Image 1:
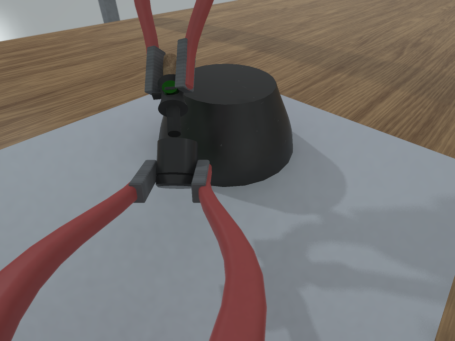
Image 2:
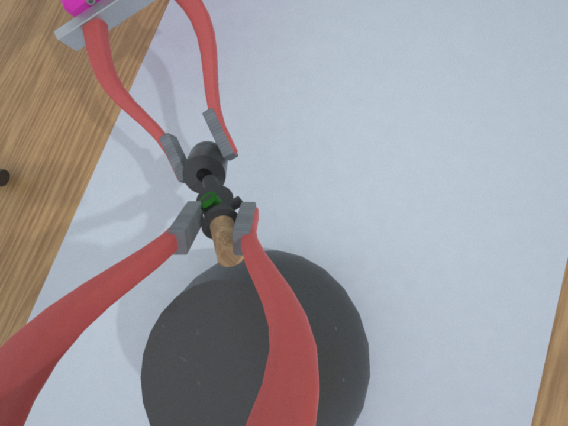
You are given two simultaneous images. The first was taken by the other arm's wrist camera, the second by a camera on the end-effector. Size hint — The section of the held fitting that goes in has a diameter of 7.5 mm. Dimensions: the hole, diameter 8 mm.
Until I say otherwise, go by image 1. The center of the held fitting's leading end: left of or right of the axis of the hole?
Left

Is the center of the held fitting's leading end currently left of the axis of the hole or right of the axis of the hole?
Left
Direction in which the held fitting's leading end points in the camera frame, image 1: [0.12, 0.91, -0.39]
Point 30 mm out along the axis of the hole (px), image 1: (179, 90)
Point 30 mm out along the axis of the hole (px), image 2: (196, 202)
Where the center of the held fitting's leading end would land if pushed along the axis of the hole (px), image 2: (210, 176)
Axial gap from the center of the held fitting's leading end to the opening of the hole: 5.6 mm
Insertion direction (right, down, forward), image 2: [-0.10, -0.49, 0.87]

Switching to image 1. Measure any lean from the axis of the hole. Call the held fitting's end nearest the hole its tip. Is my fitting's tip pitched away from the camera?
No.

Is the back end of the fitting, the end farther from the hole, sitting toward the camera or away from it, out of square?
Away from it
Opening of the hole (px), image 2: (204, 175)
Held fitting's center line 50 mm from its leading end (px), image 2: (229, 250)
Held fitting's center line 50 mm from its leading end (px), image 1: (171, 64)
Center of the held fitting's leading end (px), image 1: (174, 134)

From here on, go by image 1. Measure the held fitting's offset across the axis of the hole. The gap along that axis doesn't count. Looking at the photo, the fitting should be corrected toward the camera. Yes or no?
Yes

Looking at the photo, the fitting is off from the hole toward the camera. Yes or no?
No
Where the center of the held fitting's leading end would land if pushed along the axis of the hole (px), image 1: (174, 143)

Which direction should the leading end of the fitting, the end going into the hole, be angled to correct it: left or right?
left

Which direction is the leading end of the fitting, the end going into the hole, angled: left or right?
right
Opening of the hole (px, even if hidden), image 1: (177, 143)
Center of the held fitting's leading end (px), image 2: (209, 180)
